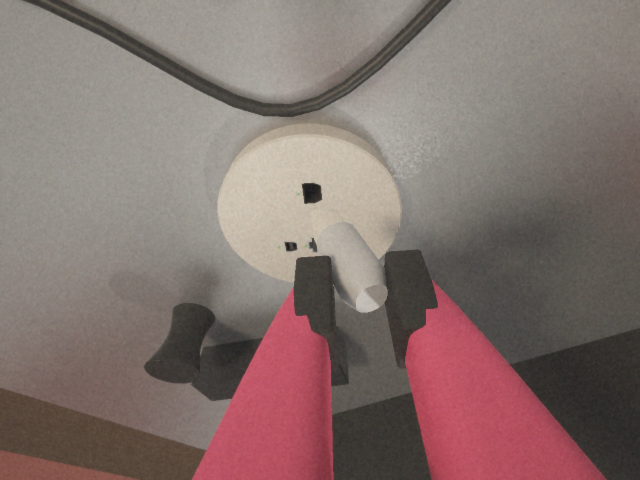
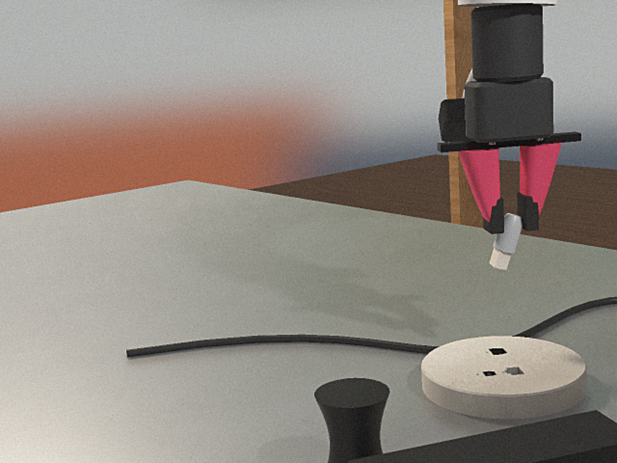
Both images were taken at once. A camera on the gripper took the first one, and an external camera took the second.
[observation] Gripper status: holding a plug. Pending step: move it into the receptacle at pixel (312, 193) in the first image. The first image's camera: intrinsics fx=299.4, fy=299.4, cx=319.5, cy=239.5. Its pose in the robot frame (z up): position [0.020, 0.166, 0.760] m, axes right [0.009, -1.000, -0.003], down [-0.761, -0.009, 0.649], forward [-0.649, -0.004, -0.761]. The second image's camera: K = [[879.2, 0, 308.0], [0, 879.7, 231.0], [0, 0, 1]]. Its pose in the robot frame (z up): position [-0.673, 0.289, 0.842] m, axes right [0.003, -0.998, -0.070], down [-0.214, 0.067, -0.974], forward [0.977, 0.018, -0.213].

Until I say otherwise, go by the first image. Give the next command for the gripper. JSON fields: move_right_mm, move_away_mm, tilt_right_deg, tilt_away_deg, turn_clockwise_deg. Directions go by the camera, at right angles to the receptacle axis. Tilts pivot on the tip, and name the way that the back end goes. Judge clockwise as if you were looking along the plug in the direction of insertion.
{"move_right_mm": -5.7, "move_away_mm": 22.5, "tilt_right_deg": -19, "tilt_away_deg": 3, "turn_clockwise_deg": 1}
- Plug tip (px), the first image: [324, 221]
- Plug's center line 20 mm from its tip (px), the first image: [344, 254]
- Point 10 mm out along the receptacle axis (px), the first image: [311, 203]
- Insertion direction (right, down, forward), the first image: [0.00, -0.65, 0.76]
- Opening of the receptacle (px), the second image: [498, 351]
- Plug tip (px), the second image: [498, 267]
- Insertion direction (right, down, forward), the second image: [0.07, 0.97, 0.21]
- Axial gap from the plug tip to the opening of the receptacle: 56.6 mm
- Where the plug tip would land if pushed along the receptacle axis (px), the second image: [499, 340]
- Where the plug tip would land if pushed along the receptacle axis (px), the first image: [323, 156]
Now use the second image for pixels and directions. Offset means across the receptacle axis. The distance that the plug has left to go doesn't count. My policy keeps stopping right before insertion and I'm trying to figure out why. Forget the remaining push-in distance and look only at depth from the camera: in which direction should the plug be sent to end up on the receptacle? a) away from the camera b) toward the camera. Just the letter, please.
b
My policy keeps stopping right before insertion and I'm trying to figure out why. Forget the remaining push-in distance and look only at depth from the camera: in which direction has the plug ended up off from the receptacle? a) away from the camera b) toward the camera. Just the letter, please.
a
